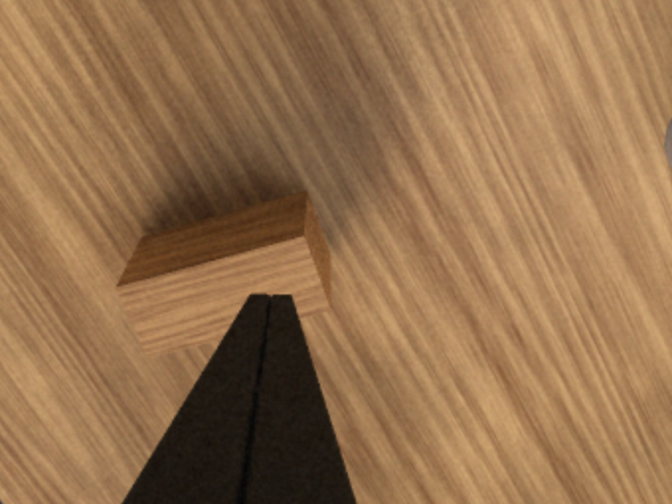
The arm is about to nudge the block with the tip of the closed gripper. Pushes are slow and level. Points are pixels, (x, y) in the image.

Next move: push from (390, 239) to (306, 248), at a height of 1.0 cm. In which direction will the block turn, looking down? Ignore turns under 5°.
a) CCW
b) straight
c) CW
b
